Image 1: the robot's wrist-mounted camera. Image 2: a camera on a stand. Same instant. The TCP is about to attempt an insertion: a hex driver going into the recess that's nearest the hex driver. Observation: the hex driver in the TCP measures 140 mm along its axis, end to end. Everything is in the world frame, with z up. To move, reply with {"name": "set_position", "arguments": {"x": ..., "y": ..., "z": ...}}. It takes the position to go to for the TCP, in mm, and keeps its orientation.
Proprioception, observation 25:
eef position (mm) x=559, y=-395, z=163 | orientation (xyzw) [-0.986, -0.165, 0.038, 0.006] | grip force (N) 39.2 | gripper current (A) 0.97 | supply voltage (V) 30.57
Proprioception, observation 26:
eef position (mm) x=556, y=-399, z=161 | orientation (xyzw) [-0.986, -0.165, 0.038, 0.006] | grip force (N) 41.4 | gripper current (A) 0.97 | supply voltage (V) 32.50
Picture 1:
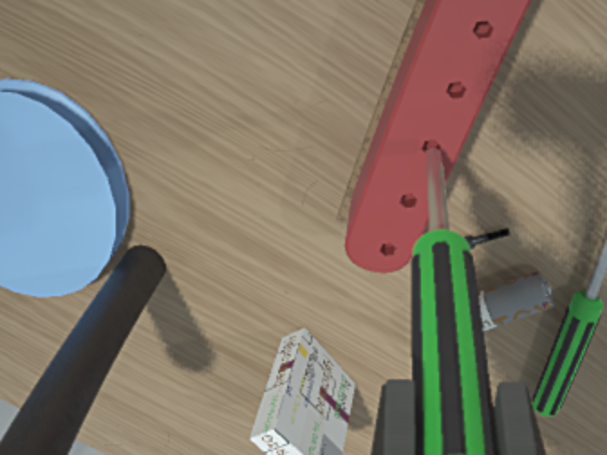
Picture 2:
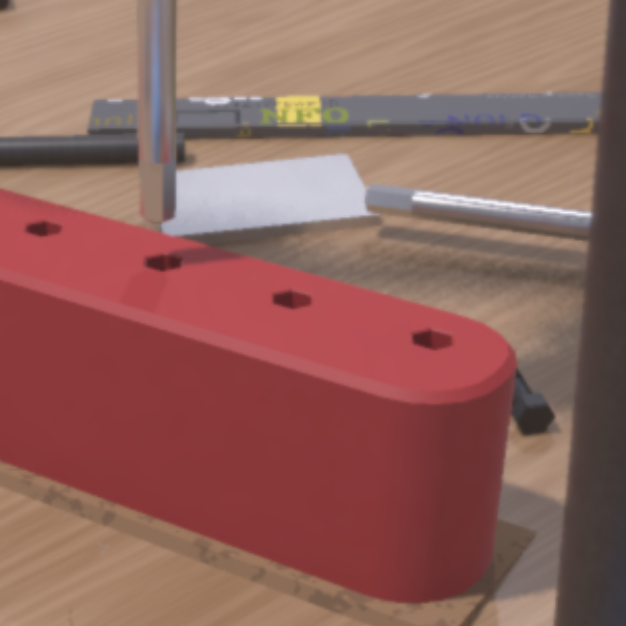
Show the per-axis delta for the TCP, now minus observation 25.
x=-3, y=-4, z=-2
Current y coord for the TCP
-399 mm
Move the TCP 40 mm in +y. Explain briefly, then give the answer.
Now at x=556, y=-399, z=161
Move by x=0, y=40, z=0
x: 556 + 0 = 556
y: -399 + 40 = -359
z: 161 + 0 = 161
Final answer: {"name": "set_position", "arguments": {"x": 556, "y": -359, "z": 161}}
